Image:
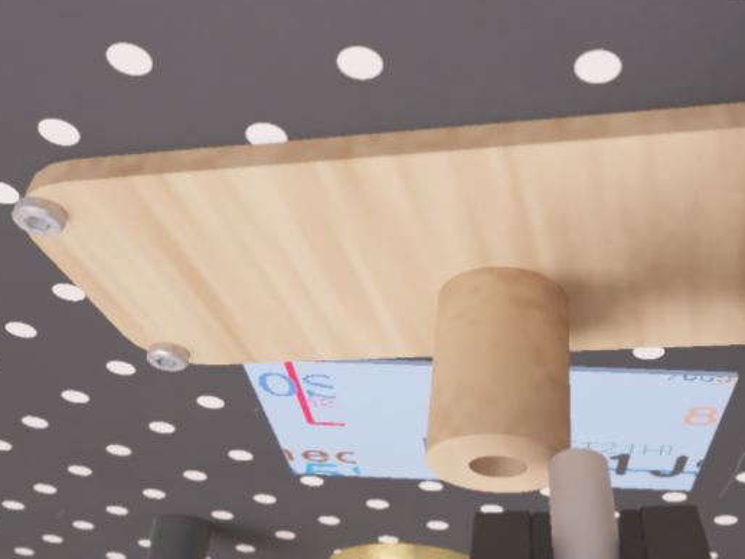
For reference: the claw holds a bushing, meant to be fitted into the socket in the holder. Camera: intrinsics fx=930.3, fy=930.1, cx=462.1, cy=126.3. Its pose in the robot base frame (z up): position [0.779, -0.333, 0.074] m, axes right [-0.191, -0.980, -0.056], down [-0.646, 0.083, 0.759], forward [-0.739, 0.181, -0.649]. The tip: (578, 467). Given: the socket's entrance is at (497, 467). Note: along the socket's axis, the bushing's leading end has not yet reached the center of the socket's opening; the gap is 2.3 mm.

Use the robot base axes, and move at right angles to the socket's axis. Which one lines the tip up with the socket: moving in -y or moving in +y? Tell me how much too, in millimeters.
+y, 11 mm
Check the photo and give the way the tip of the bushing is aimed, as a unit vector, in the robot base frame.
[-0.26, 0.08, -0.96]
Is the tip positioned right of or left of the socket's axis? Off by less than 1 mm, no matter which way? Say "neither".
right
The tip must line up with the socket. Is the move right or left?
left
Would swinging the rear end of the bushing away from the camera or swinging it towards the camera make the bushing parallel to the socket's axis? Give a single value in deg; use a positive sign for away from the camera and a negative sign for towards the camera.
16
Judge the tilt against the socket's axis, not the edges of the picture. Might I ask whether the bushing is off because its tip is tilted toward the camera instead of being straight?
No
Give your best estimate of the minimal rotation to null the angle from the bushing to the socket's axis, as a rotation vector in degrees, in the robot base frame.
[-5, -15, 0]
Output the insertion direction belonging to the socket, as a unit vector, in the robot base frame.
[0.00, 0.00, -1.00]
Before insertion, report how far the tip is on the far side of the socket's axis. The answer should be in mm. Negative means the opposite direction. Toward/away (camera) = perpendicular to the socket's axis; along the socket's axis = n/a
-7
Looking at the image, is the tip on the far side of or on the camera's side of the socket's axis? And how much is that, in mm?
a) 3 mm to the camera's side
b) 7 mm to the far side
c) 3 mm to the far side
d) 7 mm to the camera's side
d
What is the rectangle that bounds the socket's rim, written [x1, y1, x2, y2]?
[468, 455, 527, 477]
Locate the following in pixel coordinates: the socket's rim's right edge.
(527, 468)
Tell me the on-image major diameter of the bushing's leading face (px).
61 px
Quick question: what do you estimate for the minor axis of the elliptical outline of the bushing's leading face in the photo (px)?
38 px
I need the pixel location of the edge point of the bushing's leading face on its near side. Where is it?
(578, 447)
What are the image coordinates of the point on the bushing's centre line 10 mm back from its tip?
(585, 543)
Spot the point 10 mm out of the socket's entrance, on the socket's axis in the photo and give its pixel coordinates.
(495, 548)
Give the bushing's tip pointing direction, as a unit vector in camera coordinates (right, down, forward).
[0.02, -0.56, 0.83]
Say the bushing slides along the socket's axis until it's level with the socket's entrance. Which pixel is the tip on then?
(578, 448)
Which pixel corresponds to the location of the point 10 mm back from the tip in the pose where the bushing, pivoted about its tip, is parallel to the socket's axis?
(580, 554)
